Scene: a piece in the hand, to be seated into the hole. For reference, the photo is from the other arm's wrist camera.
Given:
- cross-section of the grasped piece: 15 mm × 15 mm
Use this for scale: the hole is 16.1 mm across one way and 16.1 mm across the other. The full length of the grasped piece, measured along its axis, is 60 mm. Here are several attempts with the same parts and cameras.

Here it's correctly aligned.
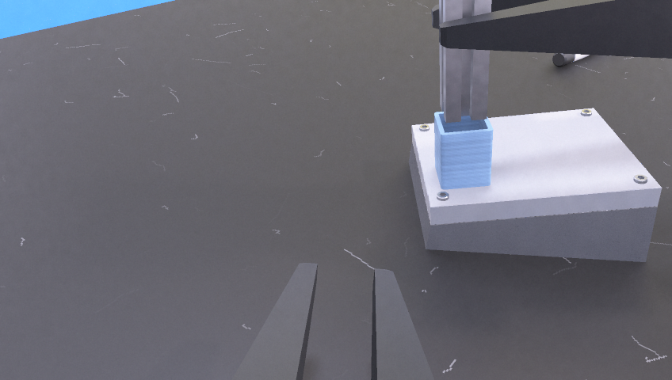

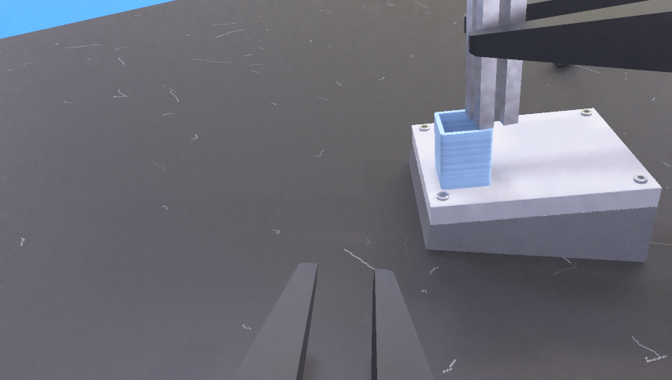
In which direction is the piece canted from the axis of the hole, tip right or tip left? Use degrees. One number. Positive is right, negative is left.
0

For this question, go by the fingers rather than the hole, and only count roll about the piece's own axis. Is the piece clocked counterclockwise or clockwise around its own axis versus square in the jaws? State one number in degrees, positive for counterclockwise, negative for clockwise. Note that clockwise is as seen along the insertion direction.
+15
